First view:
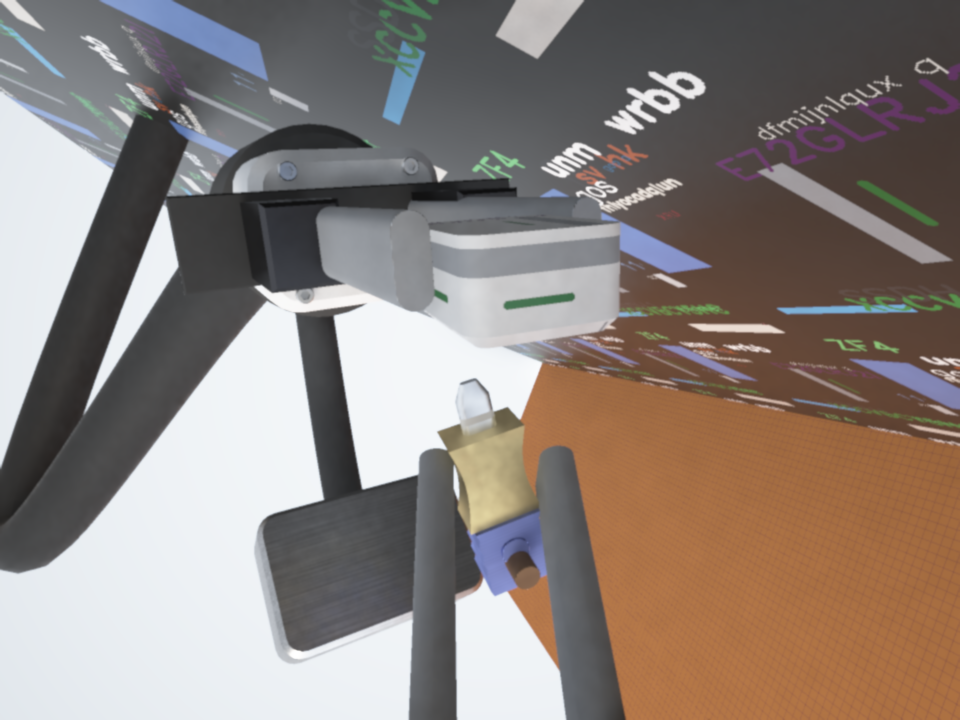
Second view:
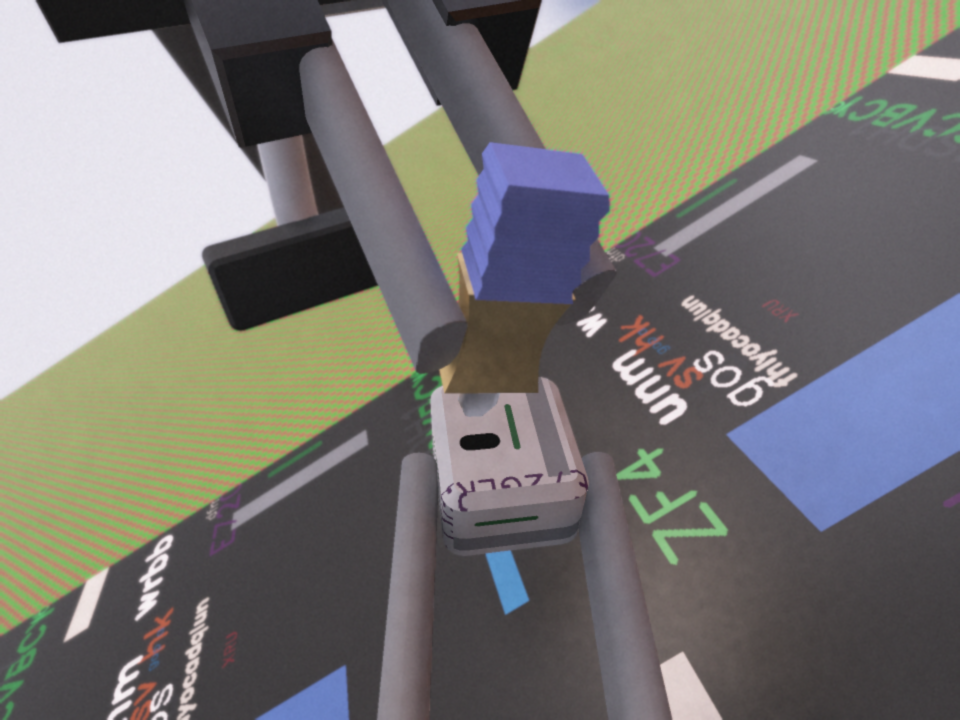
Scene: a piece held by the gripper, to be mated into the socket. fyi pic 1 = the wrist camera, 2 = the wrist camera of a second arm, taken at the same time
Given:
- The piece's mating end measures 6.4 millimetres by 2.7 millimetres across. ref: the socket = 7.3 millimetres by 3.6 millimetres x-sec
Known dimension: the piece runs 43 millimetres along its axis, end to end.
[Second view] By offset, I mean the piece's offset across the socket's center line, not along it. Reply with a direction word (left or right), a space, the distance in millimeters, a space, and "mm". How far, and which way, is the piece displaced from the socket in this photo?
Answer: left 1 mm
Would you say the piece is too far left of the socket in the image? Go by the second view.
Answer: Yes
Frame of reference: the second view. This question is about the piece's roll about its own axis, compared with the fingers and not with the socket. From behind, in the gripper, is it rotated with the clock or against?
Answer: with
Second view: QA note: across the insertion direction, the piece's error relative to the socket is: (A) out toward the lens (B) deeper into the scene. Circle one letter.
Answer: A
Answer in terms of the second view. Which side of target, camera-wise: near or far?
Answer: Near.
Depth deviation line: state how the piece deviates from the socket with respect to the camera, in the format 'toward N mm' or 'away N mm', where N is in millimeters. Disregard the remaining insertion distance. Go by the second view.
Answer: toward 3 mm
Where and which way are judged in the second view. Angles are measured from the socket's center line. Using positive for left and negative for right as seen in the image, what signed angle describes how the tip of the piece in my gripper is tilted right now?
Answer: 11°
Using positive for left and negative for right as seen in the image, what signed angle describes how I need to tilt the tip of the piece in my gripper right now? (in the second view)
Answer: -11°
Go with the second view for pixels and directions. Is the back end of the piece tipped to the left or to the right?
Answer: right
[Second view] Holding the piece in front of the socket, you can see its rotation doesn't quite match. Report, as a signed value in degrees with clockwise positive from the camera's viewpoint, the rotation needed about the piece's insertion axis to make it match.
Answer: +3 degrees
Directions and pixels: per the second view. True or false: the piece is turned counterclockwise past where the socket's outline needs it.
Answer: True
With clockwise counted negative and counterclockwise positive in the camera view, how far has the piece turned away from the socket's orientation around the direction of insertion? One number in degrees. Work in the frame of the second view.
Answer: +3°
